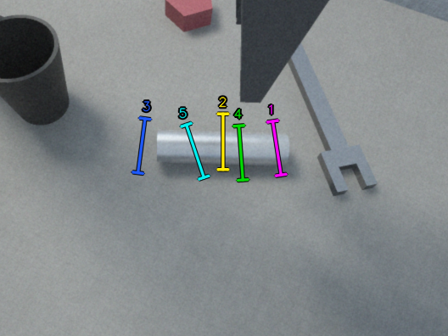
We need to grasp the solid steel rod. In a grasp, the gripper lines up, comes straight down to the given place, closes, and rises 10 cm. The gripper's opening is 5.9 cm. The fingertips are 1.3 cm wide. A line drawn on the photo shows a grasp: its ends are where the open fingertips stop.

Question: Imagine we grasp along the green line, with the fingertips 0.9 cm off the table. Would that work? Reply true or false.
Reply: true
